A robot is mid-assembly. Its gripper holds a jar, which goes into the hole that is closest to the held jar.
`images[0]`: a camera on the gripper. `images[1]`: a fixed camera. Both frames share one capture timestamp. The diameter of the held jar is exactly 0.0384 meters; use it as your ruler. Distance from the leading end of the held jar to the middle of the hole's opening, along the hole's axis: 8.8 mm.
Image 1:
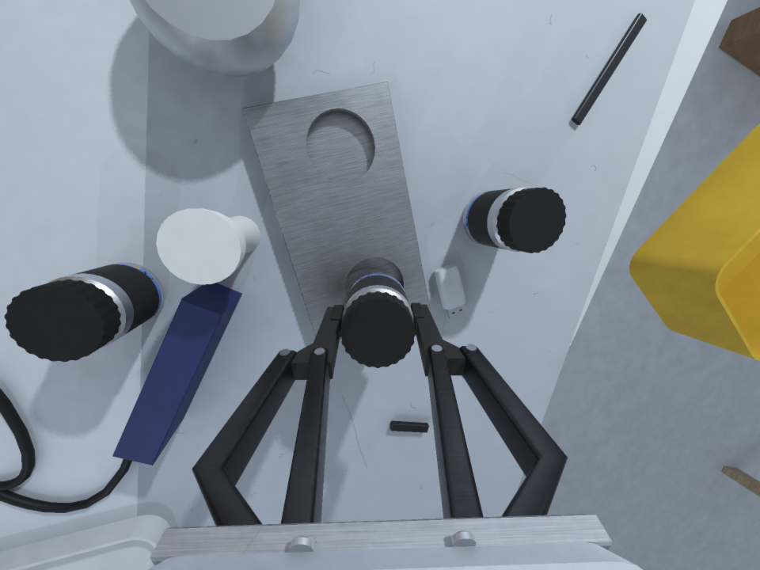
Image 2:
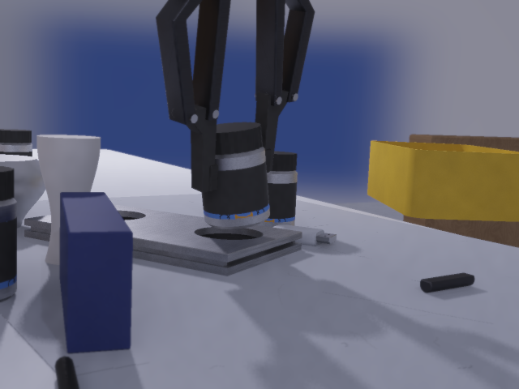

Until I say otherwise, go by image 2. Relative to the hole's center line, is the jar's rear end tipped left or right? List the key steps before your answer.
Leading end at (237, 220)
50 mm back along its center line: (229, 135)
If it were straight, that would be at (241, 134)
The difference has a component of 11.3 px left
At about 1.75 px/mm, that's 11.3 / 1.75 = 6.5 mm
Its rear end leans asin(6.5 / 50) = 7° that way, so its leading end points right
So: left
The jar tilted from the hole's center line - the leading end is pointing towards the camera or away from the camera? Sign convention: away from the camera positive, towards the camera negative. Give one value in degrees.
7
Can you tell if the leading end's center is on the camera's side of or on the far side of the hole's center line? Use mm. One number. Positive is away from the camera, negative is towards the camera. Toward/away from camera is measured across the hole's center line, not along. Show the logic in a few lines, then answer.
Image 2: leading end at (237, 220), hole at (228, 232)
Image 1: leading end at (377, 300), hole at (375, 286)
Let g be the gap along the axis, d the offset away from image 2's camera, and s the offset to the right in image 2
s ≈ 4.8 mm
In image 2 it looks 7.7 mm out along the axis: 0.98 g + 0.19 d = 7.7
In image 1 it looks -4.1 mm across the axis (right is positive): 0.98 d + 0.2 s = -4.1
Solving: g = 8.9 mm, d = -5.2 mm
So: -5.2
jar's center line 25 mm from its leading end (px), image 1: (377, 313)
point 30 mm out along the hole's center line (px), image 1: (384, 299)
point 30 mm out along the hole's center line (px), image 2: (230, 182)
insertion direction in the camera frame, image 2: [-0.05, 0.99, 0.12]
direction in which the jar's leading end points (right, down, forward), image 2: [0.08, 0.97, 0.25]
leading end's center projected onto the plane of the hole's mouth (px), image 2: (236, 234)
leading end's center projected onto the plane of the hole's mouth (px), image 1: (374, 296)
